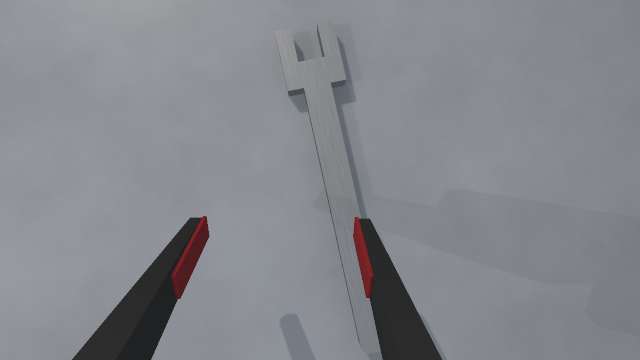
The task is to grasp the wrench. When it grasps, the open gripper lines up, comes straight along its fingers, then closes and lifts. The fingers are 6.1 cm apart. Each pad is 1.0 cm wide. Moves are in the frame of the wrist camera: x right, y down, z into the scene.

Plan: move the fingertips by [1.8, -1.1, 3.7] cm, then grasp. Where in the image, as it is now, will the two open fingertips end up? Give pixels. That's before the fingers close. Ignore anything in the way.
[266, 195] and [379, 196]

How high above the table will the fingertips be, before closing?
0.9 cm

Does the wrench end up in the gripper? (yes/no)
yes

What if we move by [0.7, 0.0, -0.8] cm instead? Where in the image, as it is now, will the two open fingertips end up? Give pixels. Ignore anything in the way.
[218, 228] and [372, 229]

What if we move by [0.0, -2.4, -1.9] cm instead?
[189, 165] and [359, 167]

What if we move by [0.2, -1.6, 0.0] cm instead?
[214, 187] and [359, 188]

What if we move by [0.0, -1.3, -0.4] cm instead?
[204, 194] and [354, 195]

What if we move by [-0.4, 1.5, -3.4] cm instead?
[157, 291] and [353, 290]
